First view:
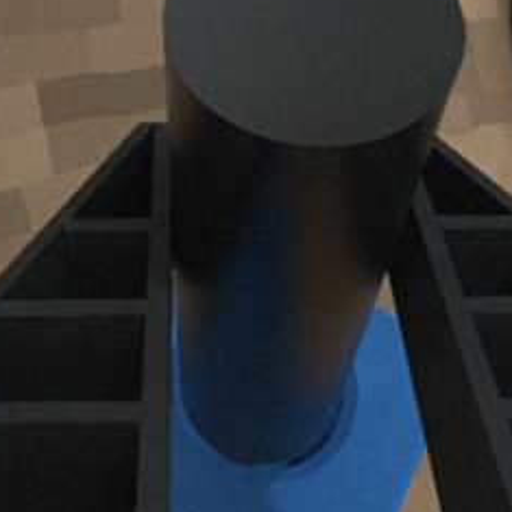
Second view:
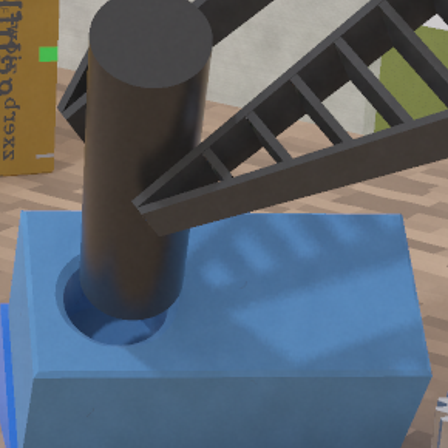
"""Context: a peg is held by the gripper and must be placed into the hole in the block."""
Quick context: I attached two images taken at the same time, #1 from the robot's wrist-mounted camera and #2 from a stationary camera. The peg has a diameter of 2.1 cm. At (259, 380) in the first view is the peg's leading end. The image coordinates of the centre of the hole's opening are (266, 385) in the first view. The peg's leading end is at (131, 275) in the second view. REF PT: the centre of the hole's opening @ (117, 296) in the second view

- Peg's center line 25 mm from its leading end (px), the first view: (270, 305)
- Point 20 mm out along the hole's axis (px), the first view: (278, 347)
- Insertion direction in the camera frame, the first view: [0.00, 0.50, 0.86]
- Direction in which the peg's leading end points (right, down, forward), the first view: [0.01, 0.59, 0.81]
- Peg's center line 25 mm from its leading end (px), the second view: (137, 205)
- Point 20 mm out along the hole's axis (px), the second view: (128, 237)
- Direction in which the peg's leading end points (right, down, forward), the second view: [-0.08, 0.45, 0.89]
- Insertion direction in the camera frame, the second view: [-0.16, 0.51, 0.85]
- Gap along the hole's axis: 8.4 mm
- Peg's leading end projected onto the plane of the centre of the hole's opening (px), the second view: (126, 299)
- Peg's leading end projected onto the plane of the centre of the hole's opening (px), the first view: (255, 394)
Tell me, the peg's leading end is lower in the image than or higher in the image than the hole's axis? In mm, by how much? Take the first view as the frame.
1.3 mm lower
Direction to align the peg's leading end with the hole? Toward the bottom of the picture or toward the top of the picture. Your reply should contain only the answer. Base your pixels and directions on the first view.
Up
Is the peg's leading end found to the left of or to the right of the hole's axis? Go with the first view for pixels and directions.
Left
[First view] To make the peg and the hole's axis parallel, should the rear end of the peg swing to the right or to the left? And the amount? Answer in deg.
1° right
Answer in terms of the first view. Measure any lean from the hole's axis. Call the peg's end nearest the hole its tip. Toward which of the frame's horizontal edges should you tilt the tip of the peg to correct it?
Toward the top edge
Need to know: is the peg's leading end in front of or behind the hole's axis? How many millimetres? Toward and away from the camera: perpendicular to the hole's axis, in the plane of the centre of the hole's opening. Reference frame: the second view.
0.2 mm in front
